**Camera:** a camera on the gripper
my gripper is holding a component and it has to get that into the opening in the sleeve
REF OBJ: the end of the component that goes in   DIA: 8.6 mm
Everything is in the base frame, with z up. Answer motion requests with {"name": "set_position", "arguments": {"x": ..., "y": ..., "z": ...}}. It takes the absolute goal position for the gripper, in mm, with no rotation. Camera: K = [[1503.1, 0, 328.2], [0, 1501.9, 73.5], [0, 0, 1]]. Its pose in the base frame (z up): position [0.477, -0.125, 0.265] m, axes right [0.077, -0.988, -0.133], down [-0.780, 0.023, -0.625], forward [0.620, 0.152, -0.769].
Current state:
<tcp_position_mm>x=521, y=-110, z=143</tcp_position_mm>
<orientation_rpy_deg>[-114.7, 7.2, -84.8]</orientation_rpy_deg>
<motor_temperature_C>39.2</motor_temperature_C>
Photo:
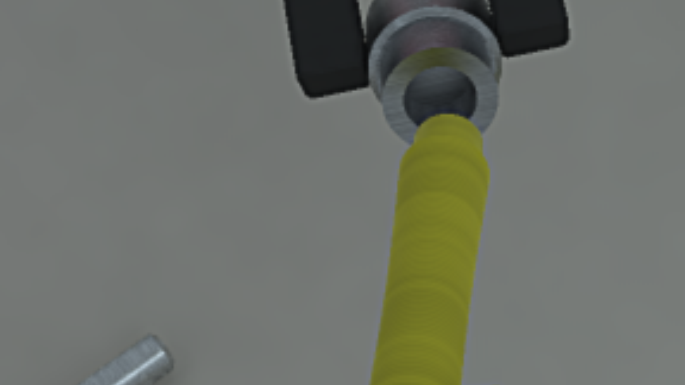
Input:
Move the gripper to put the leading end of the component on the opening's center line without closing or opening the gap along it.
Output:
{"name": "set_position", "arguments": {"x": 521, "y": -110, "z": 143}}
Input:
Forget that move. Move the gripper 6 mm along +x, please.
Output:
{"name": "set_position", "arguments": {"x": 527, "y": -110, "z": 143}}
